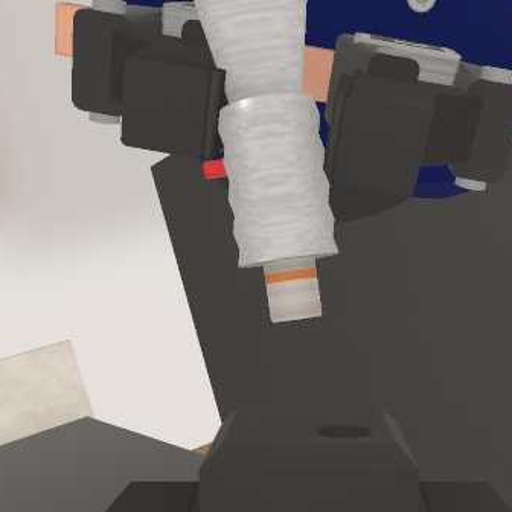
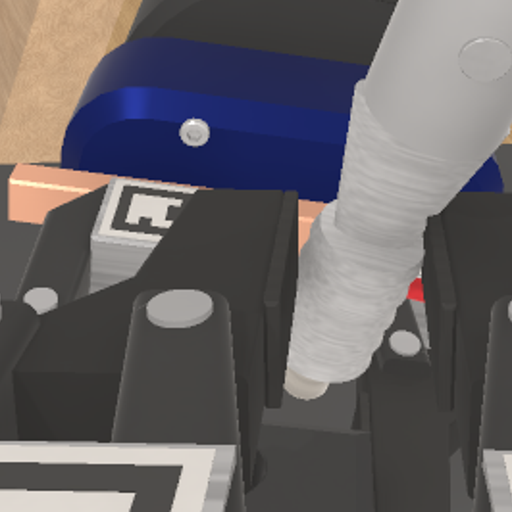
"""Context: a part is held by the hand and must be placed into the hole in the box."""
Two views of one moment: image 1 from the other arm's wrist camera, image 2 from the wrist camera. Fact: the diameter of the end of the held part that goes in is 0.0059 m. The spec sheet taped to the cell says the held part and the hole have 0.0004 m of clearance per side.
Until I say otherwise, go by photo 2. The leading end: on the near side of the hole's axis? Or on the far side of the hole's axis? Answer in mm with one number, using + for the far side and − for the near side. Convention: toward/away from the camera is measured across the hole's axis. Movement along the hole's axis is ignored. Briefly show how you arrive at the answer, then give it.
Photo 2: leading end at (302, 376), hole at (236, 465)
Photo 1: leading end at (296, 319), hole at (344, 431)
Let g be the gap along the axis, d the offset away from photo 2's camera, and s the offset to the right in photo 2
s ≈ 5.3 mm
In photo 2 it looks 10.0 mm out along the axis: 0.57 g + 0.82 d - 0.03 s = 10.0
In photo 1 it looks 12.7 mm out along the axis: 0.97 g - 0.23 d + 0.01 s = 12.7
Solving: g = 13.7 mm, d = 2.9 mm
So: 2.9
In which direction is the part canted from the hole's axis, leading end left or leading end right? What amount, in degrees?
8° left
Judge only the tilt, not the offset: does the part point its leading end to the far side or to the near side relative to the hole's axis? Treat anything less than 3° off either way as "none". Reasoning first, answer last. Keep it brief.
If it were straight, the part would be seen about 40° from end-on
It's seen about 38° from end-on
Its tail end leans 40 - 38 = 2° to the near side, so its leading end points to the far side
So: none
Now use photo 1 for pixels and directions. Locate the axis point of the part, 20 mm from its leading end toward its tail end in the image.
(271, 142)
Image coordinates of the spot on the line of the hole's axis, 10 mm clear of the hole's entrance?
(344, 348)
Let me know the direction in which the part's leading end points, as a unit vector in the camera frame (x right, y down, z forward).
[0.14, 0.99, 0.08]
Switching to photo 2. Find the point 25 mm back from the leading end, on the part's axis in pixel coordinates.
(376, 226)
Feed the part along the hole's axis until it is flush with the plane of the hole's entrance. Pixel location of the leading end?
(285, 452)
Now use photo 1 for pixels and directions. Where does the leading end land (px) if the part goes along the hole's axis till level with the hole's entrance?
(297, 435)
